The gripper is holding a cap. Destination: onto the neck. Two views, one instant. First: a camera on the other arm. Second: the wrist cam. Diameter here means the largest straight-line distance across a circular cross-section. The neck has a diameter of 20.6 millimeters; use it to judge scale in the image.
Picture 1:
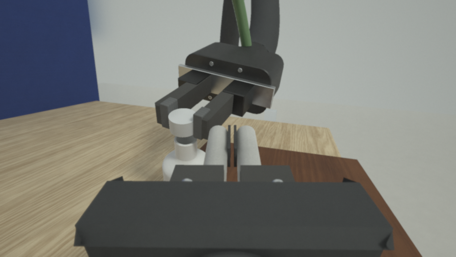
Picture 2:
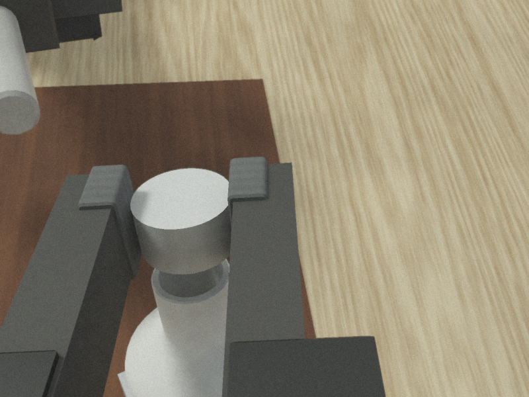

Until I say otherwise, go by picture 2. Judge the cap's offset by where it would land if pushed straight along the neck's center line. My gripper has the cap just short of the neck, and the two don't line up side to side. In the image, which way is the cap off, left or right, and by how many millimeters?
Right, 1.3 mm
